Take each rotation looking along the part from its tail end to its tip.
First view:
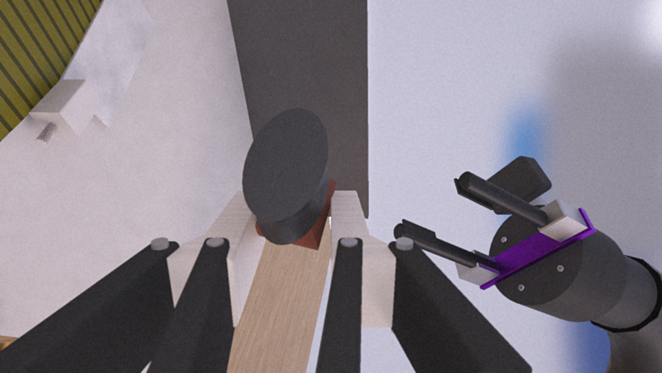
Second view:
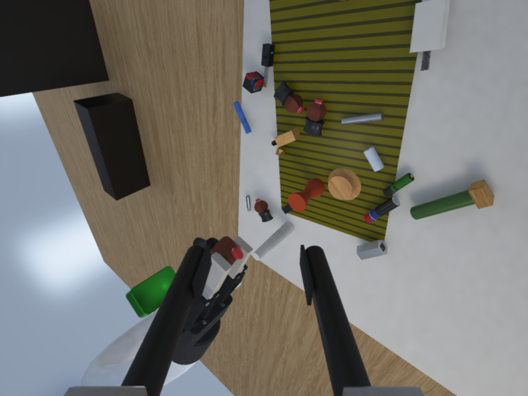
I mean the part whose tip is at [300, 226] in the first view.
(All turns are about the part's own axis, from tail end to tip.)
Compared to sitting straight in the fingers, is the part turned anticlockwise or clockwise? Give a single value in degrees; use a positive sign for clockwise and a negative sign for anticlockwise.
14
